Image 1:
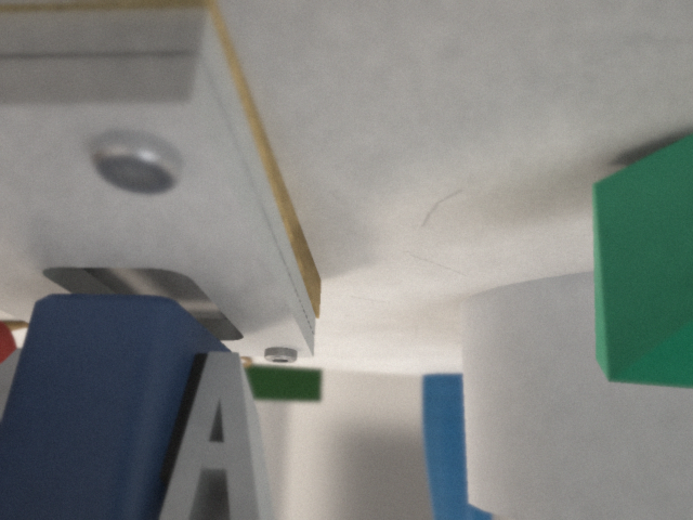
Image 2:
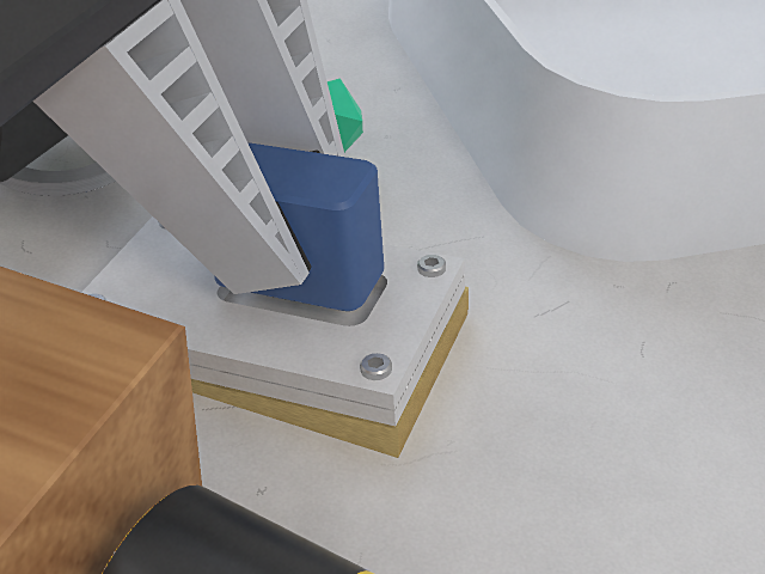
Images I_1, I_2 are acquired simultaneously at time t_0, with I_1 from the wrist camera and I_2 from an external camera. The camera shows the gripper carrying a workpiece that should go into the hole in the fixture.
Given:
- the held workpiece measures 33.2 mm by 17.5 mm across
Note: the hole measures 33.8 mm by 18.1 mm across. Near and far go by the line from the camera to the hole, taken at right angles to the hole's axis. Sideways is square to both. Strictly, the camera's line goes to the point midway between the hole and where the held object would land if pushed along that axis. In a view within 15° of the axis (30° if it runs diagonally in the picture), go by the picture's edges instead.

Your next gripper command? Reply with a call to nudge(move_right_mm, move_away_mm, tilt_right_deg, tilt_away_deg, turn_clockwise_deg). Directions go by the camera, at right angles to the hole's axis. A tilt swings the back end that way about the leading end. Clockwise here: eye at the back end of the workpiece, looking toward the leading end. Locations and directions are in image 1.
nudge(0.2, 0.1, 0, 0, 0)
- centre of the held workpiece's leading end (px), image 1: (155, 330)
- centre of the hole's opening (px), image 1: (160, 311)
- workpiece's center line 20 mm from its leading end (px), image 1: (127, 484)
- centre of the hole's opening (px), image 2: (302, 287)
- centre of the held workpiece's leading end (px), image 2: (300, 276)
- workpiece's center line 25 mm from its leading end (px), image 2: (286, 174)
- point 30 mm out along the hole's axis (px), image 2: (286, 164)
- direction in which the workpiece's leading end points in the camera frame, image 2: [0.06, 0.78, 0.62]
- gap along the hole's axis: 2.8 mm
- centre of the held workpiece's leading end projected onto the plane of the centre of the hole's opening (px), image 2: (301, 287)
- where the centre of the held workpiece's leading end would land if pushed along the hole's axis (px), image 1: (159, 311)
